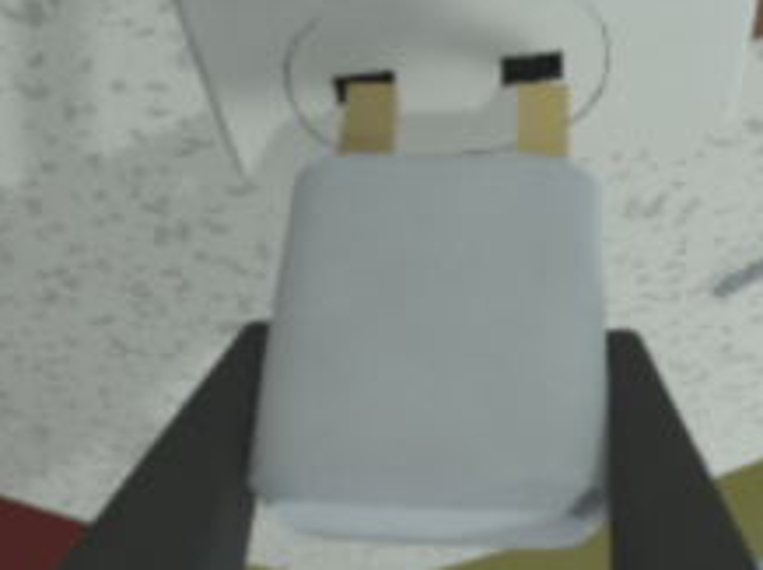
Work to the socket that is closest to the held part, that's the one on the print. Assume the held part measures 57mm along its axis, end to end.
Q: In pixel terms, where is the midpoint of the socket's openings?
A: (448, 78)

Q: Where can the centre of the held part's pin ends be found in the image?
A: (458, 90)

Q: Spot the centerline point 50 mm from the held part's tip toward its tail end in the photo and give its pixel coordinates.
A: (432, 466)

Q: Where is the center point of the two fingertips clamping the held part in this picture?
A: (441, 340)

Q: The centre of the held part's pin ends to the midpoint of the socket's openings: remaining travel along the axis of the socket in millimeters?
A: 2 mm

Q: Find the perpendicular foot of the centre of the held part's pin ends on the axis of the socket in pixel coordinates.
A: (450, 92)

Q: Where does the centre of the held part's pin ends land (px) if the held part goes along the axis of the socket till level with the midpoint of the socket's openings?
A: (456, 76)

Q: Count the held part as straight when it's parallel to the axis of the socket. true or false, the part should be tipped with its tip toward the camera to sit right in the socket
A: false

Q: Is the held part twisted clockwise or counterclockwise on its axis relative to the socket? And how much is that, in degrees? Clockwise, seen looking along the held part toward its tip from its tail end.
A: 0°

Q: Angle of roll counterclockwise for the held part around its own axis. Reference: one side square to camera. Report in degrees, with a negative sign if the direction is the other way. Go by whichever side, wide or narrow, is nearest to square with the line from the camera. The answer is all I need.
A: 7

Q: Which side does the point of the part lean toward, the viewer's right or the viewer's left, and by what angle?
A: The viewer's right, 9°

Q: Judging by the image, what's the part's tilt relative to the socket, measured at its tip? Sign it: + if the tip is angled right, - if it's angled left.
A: 9°
